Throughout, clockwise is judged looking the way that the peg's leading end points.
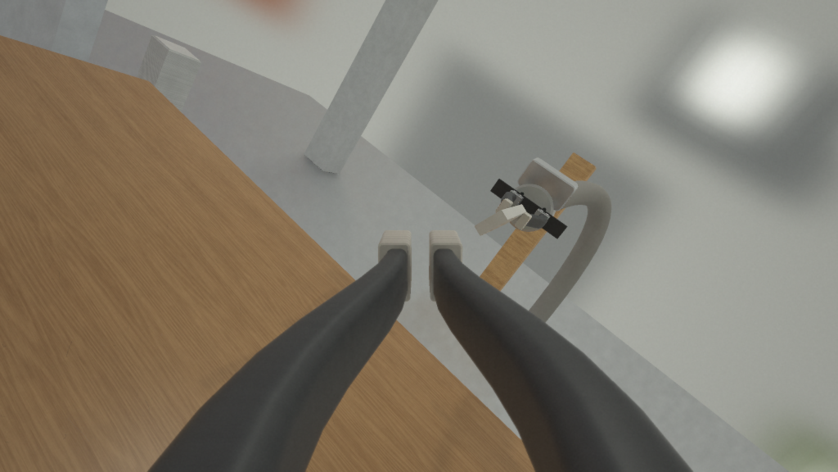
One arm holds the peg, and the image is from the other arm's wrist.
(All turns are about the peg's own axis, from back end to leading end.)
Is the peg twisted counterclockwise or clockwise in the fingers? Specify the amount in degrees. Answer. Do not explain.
23° counterclockwise
